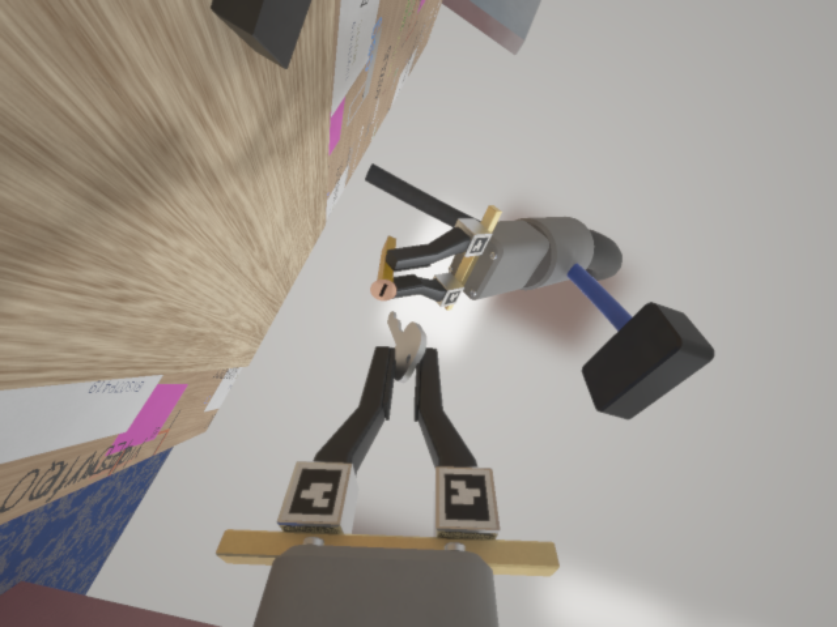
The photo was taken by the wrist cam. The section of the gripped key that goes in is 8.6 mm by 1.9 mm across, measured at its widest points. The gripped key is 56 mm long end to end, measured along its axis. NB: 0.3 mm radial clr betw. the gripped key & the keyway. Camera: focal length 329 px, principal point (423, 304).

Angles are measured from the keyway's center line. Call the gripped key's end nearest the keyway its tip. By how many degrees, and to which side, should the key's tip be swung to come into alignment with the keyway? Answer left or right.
11 degrees, right
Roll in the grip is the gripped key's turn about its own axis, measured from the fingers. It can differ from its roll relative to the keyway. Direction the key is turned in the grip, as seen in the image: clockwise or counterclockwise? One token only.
clockwise
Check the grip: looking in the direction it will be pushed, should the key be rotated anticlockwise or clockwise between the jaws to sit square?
It should be rotated anticlockwise between the jaws.
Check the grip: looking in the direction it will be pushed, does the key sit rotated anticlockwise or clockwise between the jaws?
It sits rotated clockwise between the jaws.
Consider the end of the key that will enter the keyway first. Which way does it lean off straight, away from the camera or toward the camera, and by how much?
Away from the camera, 16°
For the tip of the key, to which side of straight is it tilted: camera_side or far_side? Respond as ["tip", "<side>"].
["tip", "far_side"]
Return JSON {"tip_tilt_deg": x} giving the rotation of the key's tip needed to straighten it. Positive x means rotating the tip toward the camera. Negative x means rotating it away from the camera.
{"tip_tilt_deg": 16}
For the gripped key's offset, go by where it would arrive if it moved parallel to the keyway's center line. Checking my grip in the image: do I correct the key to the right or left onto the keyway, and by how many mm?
Left, 5.7 mm
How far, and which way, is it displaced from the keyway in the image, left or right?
5.7 mm right
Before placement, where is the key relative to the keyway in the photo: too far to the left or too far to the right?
It's too far to the right.
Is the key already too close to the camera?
No
